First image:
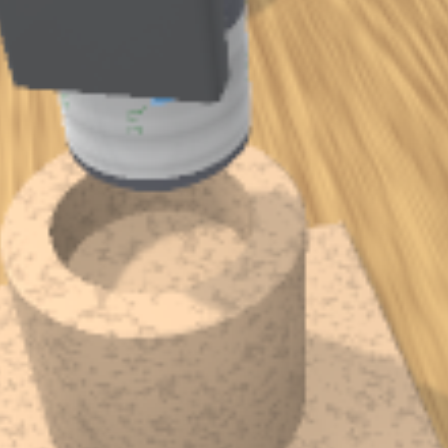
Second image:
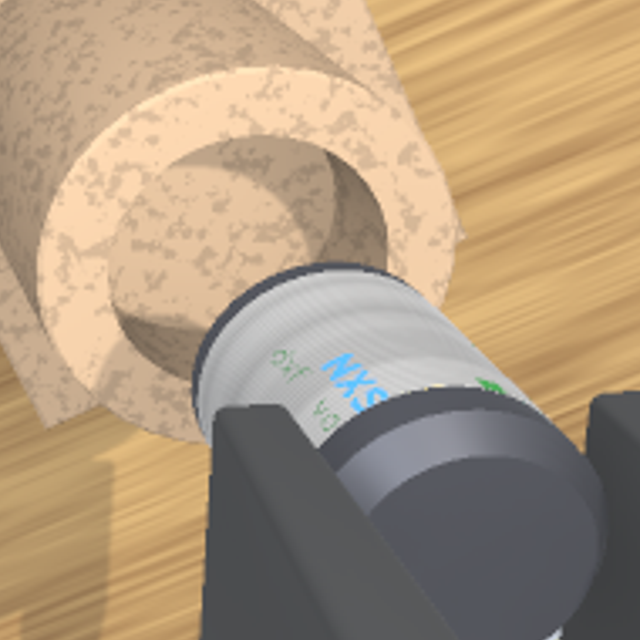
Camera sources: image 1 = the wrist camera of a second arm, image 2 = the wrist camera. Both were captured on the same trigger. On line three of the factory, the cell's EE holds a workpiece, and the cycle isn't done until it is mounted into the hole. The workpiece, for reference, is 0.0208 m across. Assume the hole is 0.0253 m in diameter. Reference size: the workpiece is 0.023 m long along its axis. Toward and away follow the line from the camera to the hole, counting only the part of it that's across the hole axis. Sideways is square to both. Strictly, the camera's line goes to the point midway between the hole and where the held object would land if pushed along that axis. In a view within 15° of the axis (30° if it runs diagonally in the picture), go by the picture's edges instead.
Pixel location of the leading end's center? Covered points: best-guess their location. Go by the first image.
(160, 144)
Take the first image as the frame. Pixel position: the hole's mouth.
(151, 219)
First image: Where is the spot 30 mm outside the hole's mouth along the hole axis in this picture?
(126, 8)
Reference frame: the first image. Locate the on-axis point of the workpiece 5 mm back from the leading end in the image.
(156, 108)
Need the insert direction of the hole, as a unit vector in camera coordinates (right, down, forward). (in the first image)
[0.06, 0.72, 0.69]
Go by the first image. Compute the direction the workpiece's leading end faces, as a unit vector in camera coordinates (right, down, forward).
[0.05, 0.72, 0.69]
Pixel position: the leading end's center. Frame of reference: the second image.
(308, 363)
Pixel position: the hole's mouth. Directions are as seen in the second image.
(247, 264)
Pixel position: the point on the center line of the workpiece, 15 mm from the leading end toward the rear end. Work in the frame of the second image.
(405, 483)
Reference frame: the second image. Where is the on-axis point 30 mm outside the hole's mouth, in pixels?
(430, 484)
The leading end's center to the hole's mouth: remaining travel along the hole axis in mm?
12 mm
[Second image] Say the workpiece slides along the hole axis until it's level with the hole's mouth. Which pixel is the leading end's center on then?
(246, 286)
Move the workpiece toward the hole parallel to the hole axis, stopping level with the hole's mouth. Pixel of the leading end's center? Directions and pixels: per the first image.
(168, 221)
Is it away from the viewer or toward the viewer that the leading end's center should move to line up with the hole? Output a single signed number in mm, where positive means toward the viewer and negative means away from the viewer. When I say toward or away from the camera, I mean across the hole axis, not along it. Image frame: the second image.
+2
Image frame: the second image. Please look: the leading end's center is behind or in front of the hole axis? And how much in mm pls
2 mm behind
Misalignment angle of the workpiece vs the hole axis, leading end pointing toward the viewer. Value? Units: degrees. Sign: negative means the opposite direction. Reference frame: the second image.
0
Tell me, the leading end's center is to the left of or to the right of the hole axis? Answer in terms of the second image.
Left
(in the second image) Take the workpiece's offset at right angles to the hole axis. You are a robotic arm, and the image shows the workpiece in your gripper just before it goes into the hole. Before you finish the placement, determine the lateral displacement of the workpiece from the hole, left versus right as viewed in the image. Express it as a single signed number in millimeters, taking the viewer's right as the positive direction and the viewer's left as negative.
-1 mm
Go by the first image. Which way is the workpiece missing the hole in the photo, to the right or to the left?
It's missing it to the right.
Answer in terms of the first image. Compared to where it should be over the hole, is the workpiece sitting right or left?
right
